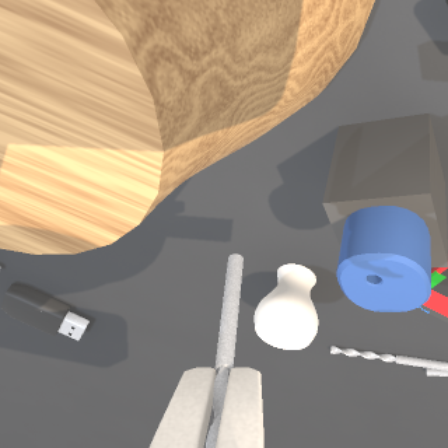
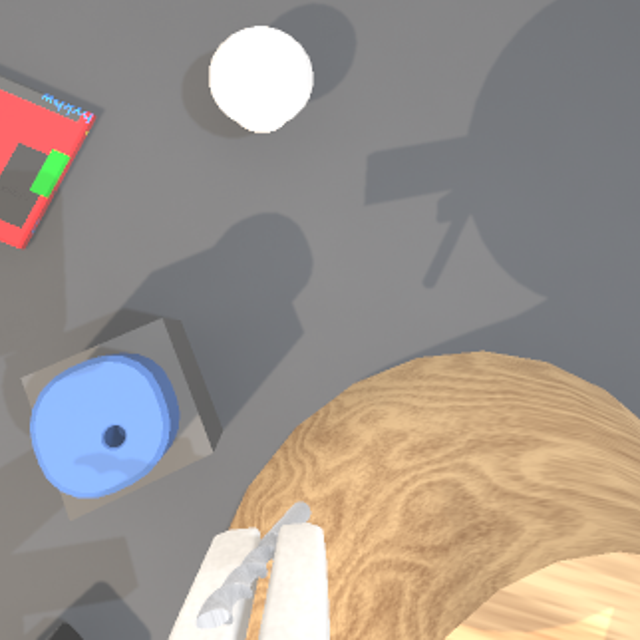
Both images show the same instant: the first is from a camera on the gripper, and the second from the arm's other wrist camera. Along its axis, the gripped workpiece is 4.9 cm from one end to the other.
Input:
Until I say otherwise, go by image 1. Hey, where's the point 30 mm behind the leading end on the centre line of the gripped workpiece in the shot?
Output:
(218, 422)
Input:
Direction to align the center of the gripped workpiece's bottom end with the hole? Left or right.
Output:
right
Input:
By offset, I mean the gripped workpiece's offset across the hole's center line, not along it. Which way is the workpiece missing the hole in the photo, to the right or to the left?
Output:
It's missing it to the left.
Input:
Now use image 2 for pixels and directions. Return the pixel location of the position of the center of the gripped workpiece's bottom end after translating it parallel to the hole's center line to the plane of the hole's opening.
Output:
(298, 498)
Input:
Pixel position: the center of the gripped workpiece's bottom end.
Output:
(300, 512)
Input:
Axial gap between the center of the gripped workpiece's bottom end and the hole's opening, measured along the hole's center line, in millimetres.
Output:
9.0 mm
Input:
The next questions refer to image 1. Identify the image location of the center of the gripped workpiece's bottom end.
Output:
(236, 257)
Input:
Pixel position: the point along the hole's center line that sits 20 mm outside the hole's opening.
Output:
(365, 369)
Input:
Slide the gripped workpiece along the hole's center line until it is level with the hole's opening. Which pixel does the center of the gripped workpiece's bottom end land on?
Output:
(248, 223)
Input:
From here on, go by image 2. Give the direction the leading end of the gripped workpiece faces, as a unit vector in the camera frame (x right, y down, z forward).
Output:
[0.05, 0.28, 0.96]
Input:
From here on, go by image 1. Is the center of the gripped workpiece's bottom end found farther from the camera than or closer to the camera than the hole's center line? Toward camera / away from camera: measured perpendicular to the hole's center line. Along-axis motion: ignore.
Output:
closer
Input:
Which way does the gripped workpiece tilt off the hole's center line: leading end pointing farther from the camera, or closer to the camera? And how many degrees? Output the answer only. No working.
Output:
closer, 3°
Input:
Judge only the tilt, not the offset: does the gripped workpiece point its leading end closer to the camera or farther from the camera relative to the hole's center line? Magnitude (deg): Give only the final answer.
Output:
closer, 3°
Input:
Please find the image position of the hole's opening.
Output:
(373, 280)
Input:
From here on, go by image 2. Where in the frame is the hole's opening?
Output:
(114, 436)
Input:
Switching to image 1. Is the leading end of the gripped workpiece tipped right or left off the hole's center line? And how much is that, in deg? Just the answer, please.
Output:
left, 11°
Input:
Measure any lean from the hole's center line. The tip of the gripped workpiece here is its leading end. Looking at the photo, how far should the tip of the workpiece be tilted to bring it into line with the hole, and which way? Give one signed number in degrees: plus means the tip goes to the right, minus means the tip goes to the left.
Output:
11°
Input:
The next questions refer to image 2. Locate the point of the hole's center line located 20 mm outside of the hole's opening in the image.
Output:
(83, 457)
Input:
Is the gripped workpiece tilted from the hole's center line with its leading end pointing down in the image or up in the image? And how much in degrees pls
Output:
down, 3°
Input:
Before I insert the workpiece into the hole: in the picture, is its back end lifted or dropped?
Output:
Lifted
